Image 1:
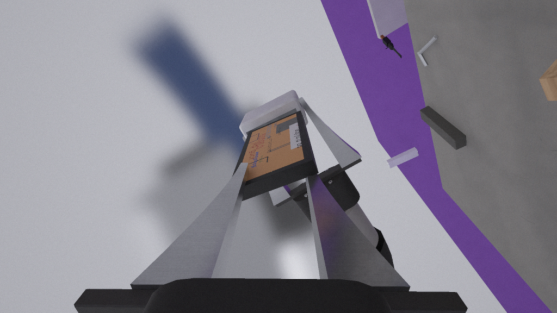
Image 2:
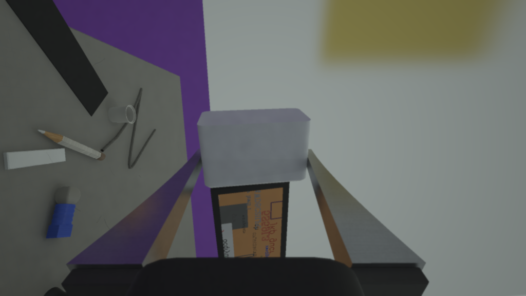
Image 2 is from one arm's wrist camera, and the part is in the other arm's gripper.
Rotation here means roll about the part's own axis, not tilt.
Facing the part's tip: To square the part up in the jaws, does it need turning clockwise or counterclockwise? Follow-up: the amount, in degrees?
Counterclockwise, 23.7 degrees
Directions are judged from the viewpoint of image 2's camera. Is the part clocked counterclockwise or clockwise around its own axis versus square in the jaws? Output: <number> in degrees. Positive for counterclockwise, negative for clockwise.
-23.7
